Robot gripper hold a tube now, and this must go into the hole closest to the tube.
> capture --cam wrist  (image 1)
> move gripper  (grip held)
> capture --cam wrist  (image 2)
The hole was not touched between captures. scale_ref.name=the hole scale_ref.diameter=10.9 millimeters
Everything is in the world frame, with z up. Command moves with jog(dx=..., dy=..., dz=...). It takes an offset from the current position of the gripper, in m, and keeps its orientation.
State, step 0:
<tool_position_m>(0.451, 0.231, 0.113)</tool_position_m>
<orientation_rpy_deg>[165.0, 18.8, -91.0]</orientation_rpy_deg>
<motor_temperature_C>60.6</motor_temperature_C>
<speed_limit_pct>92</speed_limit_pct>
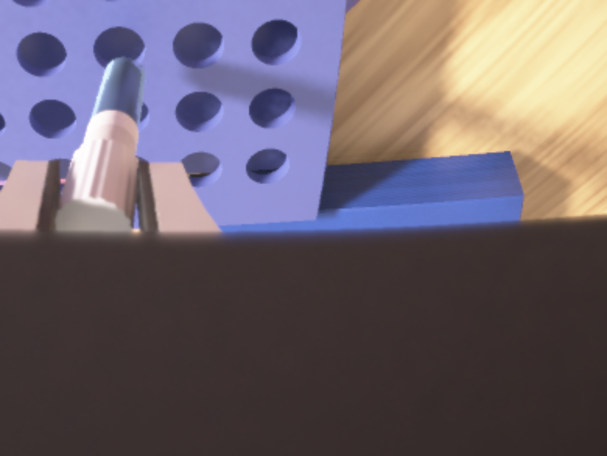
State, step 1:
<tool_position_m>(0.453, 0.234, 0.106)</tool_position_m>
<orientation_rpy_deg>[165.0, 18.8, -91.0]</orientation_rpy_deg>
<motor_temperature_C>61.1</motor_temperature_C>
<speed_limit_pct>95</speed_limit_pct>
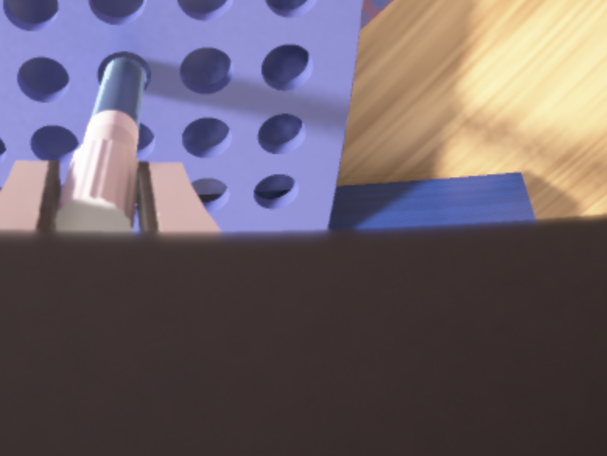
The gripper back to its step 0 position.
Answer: jog(dx=-0.002, dy=-0.003, dz=0.007)

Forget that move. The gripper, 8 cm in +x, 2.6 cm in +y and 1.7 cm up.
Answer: jog(dx=0.080, dy=0.026, dz=0.017)

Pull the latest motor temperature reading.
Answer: 61.1 C
